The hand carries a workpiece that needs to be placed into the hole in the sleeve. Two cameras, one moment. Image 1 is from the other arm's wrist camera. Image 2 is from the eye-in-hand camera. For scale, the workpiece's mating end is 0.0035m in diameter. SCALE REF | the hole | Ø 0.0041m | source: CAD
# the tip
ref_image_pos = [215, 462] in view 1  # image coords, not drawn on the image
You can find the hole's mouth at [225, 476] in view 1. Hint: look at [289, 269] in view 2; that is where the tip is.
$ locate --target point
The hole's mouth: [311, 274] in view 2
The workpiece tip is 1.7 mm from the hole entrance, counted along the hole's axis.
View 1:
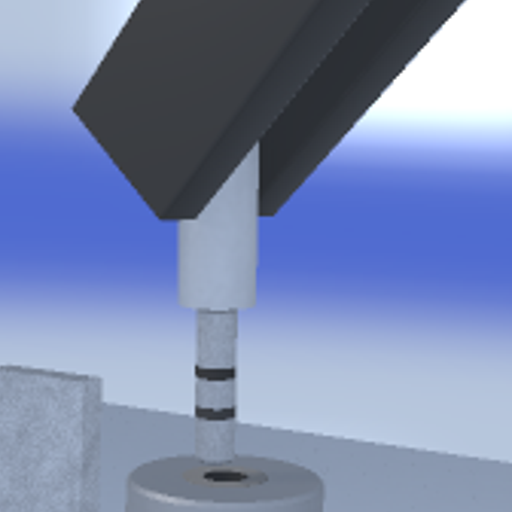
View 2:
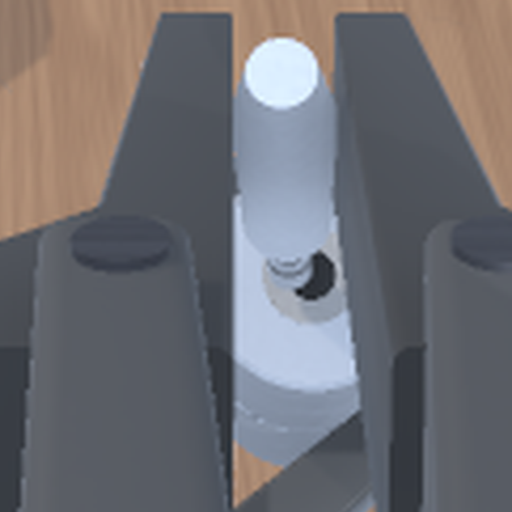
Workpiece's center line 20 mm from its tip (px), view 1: [217, 233]
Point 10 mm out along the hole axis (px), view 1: [228, 366]
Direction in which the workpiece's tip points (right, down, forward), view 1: [-0.01, 0.97, 0.23]
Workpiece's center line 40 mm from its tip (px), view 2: [282, 84]
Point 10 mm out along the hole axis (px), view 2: [315, 236]
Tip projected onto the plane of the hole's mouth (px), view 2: [288, 275]
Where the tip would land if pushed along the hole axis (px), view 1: [214, 480]

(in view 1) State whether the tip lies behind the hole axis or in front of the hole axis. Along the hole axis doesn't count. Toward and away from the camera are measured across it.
In front

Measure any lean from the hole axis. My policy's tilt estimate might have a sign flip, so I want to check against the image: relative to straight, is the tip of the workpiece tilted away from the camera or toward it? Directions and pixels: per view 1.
The tip is tilted away from the camera.

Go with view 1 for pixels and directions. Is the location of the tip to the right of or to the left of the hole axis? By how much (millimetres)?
Left, 1 mm

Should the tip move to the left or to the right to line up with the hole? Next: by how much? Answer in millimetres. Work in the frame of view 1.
Right, 1 mm
